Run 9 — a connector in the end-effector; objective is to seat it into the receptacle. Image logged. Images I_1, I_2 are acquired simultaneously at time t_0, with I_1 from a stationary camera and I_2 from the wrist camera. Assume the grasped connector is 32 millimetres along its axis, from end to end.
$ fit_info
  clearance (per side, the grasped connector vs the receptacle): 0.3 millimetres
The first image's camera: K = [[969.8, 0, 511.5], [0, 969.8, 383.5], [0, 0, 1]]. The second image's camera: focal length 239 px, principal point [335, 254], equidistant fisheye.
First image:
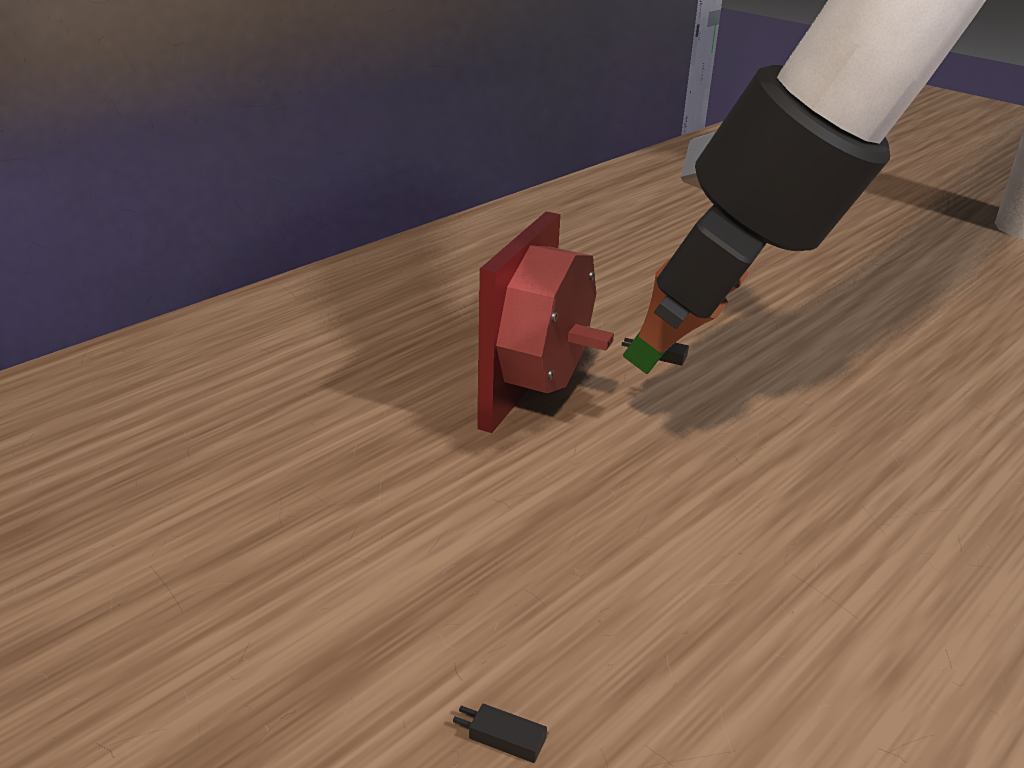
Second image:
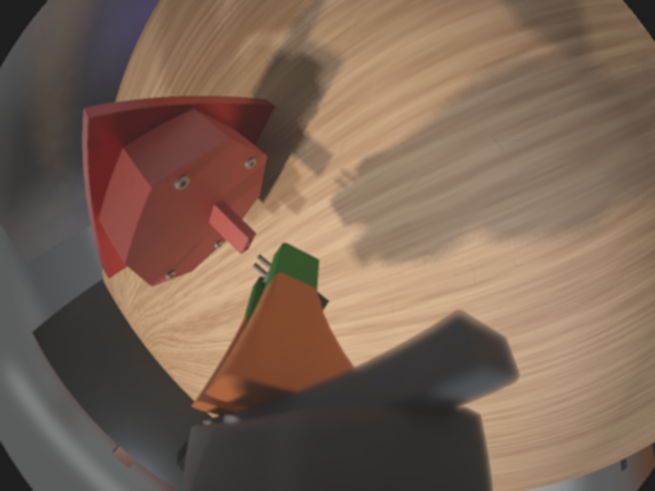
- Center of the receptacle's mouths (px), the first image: [610, 342]
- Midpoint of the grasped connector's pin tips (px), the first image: [623, 341]
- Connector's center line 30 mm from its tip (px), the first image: [682, 354]
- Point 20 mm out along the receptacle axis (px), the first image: [648, 351]
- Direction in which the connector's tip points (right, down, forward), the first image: [-0.93, -0.23, 0.29]
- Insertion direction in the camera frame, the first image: [-0.91, -0.24, 0.33]
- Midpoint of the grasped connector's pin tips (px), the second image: [256, 260]
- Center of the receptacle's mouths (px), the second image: [248, 244]
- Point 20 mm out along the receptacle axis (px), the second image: [285, 278]
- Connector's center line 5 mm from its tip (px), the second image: [265, 268]
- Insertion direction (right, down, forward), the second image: [-0.75, -0.67, -0.01]
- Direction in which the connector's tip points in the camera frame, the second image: [-0.77, -0.63, 0.01]
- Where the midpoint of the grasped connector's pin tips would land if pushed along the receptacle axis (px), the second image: [244, 248]
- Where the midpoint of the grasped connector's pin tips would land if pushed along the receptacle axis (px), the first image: [610, 338]
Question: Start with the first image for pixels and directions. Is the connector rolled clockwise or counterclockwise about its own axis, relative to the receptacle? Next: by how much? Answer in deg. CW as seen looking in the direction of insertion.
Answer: Clockwise, 3.1°
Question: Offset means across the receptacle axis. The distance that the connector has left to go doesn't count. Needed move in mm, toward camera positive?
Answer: -2.1 mm
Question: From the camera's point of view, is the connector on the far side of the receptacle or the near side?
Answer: The near side
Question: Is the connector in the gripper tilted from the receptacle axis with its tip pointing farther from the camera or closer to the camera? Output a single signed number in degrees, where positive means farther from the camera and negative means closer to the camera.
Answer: -2.7
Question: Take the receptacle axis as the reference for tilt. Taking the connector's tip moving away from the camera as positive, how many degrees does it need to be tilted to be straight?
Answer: 2.7°
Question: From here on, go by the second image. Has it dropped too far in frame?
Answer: Yes
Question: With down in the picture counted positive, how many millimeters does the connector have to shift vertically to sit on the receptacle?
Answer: -2.5 mm
